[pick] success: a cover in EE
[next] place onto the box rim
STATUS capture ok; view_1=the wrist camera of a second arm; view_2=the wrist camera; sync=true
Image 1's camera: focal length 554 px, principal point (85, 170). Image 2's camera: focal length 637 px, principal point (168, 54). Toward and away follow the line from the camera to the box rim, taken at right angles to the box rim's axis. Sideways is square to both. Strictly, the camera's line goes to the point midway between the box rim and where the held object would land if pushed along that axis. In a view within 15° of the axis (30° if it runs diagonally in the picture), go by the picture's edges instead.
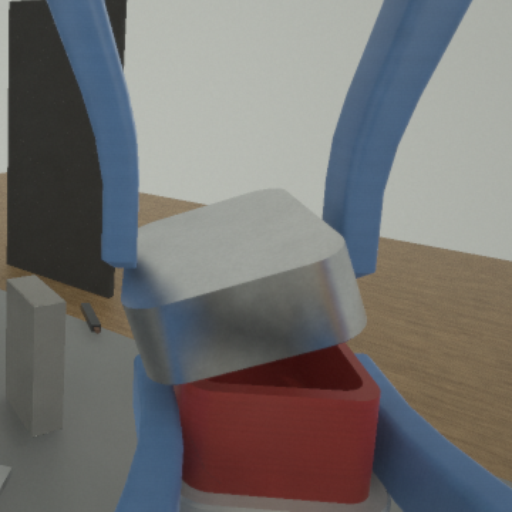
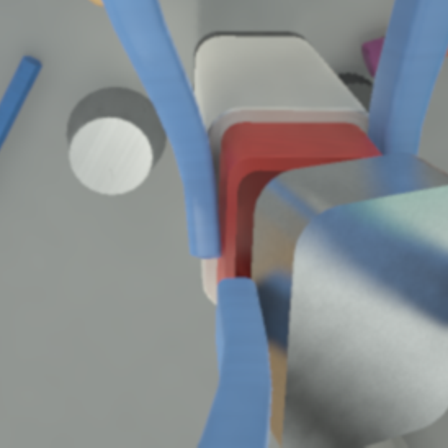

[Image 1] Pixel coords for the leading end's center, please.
(234, 300)

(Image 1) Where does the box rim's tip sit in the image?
(257, 332)

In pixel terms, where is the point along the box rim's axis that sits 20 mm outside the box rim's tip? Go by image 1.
(263, 244)

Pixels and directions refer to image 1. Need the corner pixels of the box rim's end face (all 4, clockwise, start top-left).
(170, 286), (307, 292), (391, 403), (184, 389)

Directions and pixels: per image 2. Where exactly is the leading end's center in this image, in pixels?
(337, 281)

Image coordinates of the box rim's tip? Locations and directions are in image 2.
(305, 261)

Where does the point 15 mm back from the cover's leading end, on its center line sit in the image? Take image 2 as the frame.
(383, 327)

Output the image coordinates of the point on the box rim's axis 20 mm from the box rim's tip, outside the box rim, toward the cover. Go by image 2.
(327, 322)

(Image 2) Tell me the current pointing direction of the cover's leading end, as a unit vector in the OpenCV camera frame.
[-0.33, -0.25, 0.91]

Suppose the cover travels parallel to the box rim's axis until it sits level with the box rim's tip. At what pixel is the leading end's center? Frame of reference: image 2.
(329, 262)

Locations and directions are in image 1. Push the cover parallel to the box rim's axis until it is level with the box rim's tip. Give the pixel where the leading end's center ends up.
(232, 330)

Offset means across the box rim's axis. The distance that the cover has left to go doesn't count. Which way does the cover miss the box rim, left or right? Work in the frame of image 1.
left

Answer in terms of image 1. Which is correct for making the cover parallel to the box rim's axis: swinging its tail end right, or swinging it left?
Right

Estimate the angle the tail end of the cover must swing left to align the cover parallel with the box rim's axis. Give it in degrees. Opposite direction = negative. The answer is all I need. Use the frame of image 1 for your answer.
-19

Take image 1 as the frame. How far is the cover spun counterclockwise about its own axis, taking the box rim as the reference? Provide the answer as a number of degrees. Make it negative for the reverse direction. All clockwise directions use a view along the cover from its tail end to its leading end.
0
